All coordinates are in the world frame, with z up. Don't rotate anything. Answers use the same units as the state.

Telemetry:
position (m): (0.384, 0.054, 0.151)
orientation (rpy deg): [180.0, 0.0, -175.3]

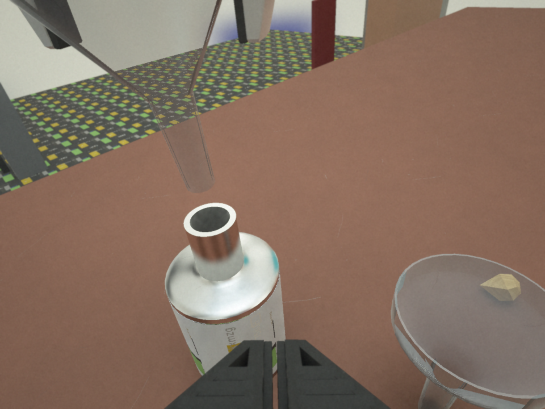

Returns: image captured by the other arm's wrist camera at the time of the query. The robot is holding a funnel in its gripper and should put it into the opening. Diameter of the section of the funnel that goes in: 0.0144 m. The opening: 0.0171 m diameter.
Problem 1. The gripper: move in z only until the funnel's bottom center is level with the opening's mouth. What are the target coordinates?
(0.384, 0.054, 0.134)

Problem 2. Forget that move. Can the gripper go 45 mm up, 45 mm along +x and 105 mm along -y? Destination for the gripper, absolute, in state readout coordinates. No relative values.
(0.429, -0.051, 0.196)

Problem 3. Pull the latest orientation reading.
[180.0, 0.0, -175.3]
